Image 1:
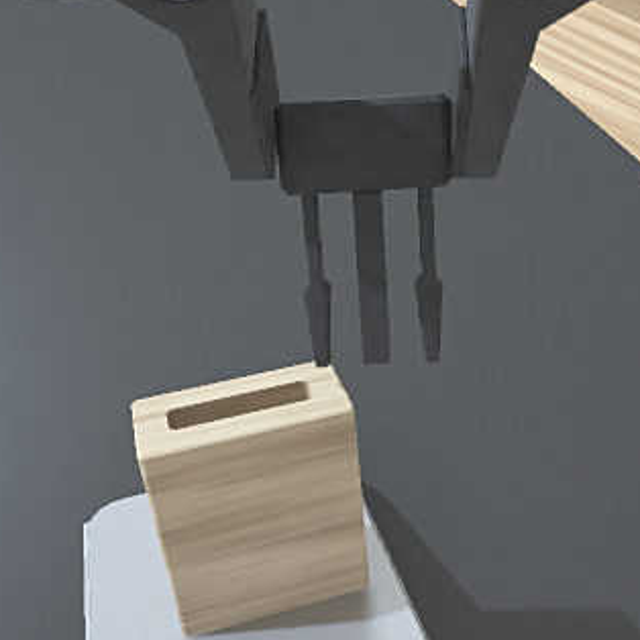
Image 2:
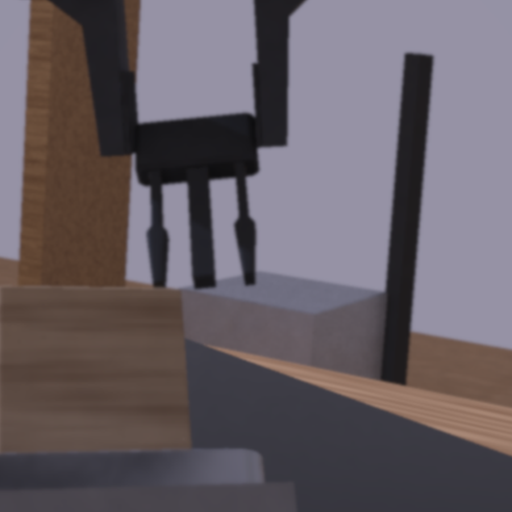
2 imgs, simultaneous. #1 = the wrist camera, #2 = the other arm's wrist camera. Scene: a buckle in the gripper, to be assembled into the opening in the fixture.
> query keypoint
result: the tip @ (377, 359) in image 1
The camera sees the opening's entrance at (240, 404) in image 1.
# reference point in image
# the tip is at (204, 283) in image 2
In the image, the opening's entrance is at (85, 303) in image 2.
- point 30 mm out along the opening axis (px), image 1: (212, 243)
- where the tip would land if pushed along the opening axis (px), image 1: (378, 379)
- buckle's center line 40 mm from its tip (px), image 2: (196, 138)
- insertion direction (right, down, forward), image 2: [0.09, 0.90, -0.43]
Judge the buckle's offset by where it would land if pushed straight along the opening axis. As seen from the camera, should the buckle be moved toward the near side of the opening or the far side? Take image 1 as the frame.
near
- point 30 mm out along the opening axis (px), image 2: (82, 171)
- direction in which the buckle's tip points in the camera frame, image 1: [0.06, 0.95, 0.32]
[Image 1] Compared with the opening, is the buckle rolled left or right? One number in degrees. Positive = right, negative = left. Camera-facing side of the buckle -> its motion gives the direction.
-17.6
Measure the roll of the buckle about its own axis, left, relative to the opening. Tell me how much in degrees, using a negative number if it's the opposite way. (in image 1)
+17.6
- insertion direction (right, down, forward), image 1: [0.07, 0.86, 0.50]
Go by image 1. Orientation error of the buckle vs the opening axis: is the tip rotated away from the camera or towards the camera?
towards
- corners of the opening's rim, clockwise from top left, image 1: (165, 410), (306, 379), (315, 398), (169, 431)
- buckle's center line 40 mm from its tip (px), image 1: (363, 122)
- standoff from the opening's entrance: 4.0 mm
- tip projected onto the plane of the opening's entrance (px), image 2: (205, 301)
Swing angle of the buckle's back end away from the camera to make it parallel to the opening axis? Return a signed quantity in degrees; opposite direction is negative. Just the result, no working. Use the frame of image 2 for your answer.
-11.5
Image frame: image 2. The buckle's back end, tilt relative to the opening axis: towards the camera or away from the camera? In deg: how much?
away, 11.5°
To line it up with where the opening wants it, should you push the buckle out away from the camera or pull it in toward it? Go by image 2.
Pull in
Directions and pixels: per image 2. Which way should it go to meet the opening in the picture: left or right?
Left
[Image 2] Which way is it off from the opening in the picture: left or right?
Right
